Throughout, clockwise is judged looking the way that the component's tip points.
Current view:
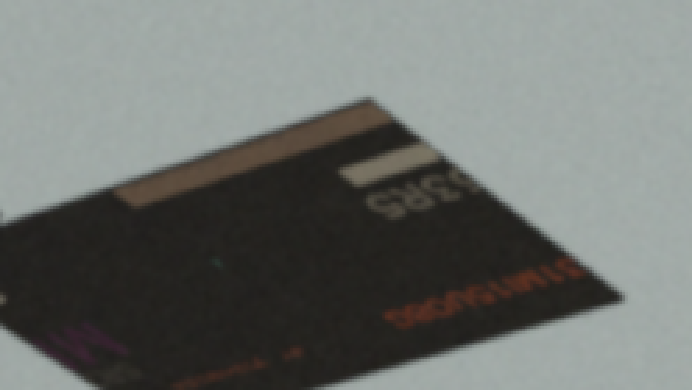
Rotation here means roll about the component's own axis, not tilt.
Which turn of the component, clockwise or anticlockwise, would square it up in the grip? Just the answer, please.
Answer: Anticlockwise

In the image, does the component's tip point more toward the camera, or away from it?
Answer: Toward
